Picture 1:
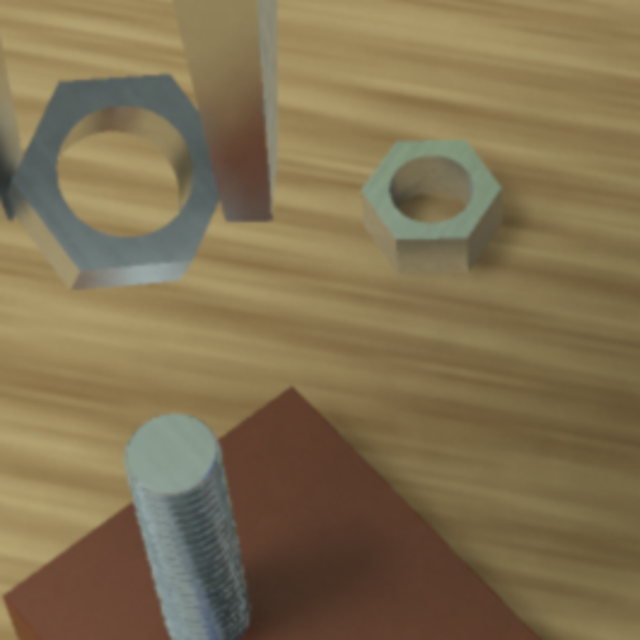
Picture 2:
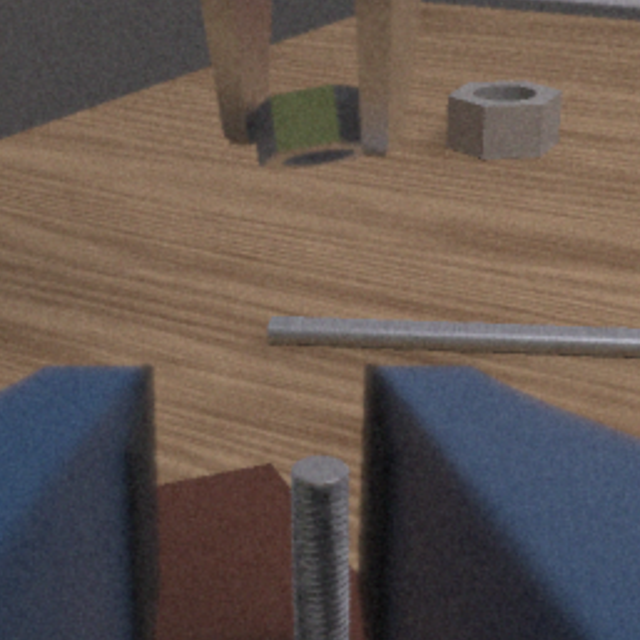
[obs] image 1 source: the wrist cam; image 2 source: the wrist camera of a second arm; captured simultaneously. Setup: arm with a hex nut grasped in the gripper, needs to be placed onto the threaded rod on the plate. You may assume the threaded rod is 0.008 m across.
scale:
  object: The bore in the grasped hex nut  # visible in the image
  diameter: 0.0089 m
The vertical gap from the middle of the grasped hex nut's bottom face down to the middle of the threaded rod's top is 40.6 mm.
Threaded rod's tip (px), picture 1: (171, 452)
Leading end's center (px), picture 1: (114, 194)
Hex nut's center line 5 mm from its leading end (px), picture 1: (122, 177)
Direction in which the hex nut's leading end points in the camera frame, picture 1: [-0.26, 0.24, 0.93]
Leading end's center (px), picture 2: (318, 157)
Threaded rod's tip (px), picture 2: (319, 468)
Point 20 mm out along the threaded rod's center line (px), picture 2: (318, 328)
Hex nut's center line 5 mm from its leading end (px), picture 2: (313, 115)
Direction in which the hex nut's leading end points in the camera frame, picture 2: [0.13, 0.99, 0.07]
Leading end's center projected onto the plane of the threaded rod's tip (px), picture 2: (321, 456)
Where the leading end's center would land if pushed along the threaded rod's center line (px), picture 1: (179, 488)

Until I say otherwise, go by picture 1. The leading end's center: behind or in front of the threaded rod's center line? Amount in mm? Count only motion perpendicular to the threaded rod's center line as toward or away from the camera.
3.5 mm in front

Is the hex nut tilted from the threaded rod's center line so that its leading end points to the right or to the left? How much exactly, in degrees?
9° left

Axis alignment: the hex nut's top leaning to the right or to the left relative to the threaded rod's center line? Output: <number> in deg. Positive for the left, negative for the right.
-9

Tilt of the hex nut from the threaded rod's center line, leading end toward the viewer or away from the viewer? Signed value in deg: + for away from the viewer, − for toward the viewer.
25

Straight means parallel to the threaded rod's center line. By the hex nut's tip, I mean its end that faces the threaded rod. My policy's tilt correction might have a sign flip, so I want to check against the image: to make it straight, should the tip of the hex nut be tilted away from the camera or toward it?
The tip should be tilted toward the camera.

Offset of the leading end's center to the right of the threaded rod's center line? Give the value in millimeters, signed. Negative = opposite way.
0.0

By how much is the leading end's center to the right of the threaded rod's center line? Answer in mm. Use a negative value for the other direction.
0.0

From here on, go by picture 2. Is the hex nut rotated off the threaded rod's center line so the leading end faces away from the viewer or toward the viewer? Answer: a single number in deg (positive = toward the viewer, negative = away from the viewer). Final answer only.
26

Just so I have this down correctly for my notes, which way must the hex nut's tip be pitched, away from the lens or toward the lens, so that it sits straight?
Away
